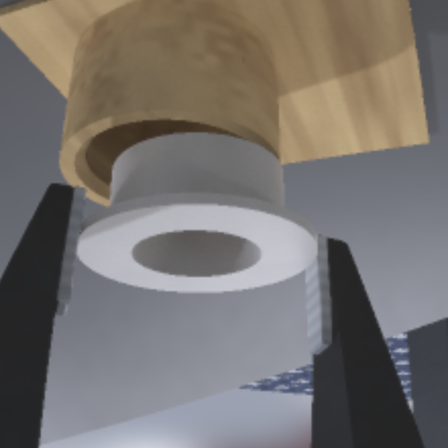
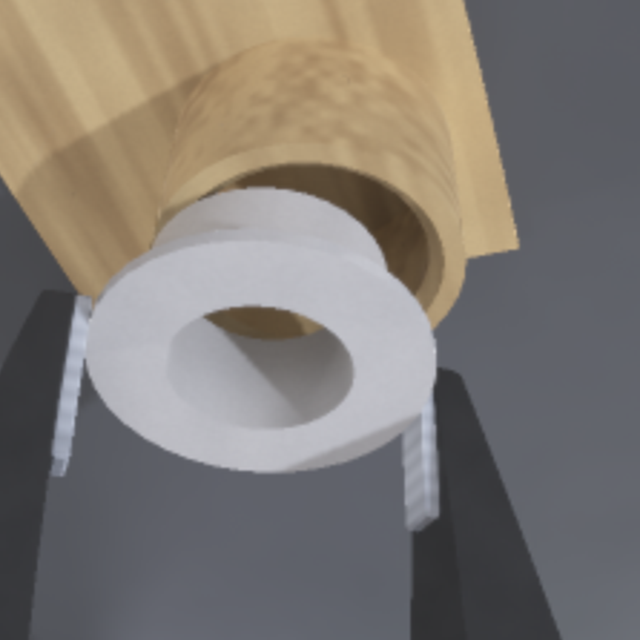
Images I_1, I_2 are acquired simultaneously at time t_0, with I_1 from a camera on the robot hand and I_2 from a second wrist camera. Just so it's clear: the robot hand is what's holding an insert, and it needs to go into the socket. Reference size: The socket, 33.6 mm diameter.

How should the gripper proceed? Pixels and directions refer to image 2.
Move the insert 5 mm to the right and 1 mm nearer to the camera. Then slide it straight in.

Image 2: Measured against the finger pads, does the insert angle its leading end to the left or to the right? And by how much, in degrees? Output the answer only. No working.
Right, 4 degrees
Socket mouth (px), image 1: [169, 171]
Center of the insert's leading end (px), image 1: [197, 176]
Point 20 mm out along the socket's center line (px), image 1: [166, 267]
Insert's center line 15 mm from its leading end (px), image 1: [196, 248]
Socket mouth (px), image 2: [307, 269]
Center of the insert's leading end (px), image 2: [267, 281]
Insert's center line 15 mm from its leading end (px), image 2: [259, 364]
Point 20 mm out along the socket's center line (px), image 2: [303, 382]
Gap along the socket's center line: 2 mm
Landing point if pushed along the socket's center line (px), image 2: [267, 272]
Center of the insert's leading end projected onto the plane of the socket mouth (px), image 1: [197, 168]
